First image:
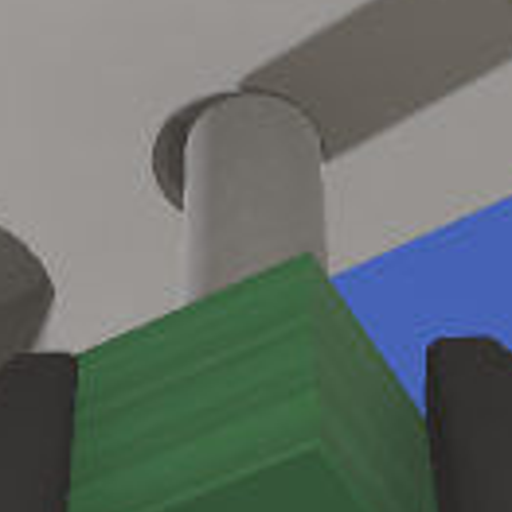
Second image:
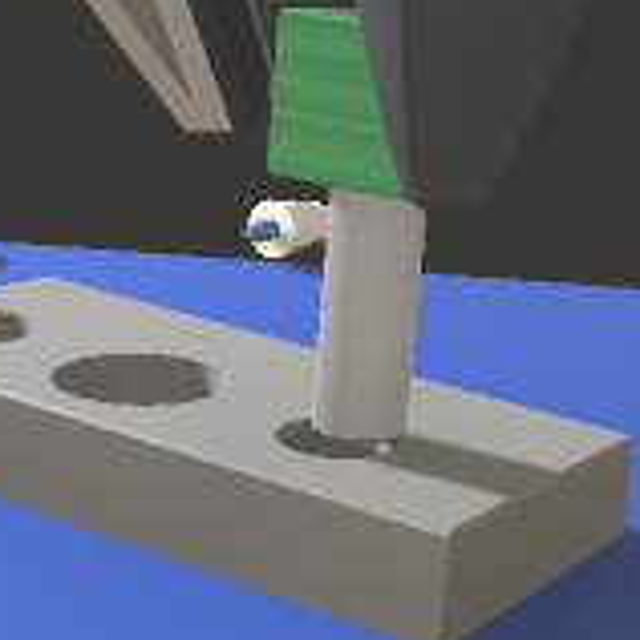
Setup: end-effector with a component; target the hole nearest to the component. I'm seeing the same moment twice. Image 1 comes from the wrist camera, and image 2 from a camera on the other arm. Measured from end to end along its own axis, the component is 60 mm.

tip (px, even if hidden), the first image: [253, 145]
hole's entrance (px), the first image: [239, 160]
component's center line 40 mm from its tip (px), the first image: [256, 411]
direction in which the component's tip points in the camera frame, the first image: [0.01, -0.61, 0.79]
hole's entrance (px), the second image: [337, 437]
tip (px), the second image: [358, 431]
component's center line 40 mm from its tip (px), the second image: [382, 158]
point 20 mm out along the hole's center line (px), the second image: [349, 303]
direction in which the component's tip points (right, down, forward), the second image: [-0.11, 0.98, 0.15]
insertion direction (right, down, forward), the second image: [-0.12, 0.98, 0.17]
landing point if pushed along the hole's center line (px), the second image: [358, 438]
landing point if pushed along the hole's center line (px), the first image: [253, 139]
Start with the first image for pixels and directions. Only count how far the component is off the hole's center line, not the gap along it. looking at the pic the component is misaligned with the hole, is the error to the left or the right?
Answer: to the right
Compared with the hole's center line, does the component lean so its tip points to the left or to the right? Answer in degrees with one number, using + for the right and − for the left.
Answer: 1
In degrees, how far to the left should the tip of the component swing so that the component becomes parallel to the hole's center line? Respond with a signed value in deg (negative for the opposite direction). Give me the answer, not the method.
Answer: 1
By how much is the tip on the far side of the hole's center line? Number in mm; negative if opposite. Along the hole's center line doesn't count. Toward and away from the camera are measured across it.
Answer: -2
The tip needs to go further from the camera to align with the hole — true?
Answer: yes
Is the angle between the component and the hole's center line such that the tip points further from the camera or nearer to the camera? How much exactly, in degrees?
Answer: 0°
